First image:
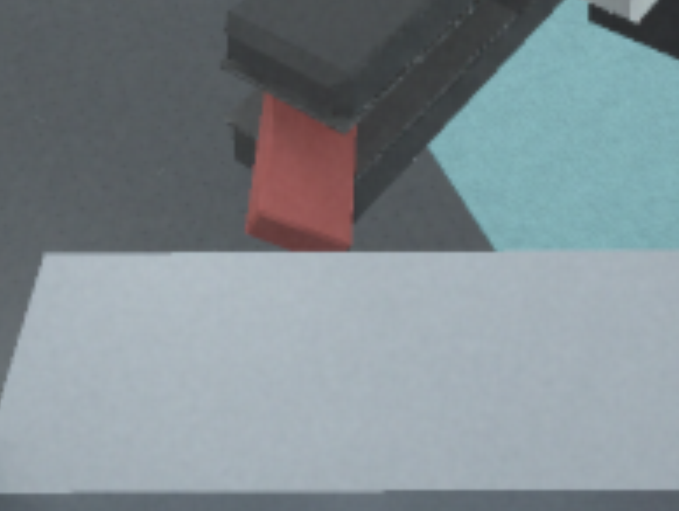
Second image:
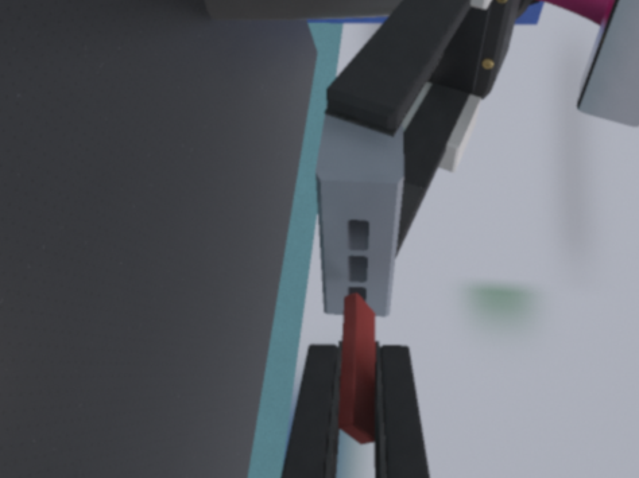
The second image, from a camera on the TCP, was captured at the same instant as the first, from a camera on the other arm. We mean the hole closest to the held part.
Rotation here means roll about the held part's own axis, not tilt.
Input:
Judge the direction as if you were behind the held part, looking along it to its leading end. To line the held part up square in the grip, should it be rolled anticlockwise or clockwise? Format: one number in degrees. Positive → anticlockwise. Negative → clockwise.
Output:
-27
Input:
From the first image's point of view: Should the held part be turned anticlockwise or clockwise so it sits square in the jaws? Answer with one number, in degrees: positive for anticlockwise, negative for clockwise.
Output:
+27
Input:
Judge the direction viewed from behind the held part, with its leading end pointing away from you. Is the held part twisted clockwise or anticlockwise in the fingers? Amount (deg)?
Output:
anticlockwise, 27 degrees
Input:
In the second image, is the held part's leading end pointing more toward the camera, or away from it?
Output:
away
